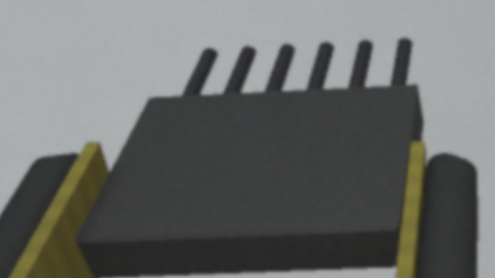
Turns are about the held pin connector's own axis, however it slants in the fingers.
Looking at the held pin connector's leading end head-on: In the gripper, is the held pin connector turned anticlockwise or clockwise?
Clockwise
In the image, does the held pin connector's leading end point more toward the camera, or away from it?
Away
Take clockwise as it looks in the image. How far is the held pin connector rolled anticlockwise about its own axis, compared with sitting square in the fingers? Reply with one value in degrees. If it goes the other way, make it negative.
+4
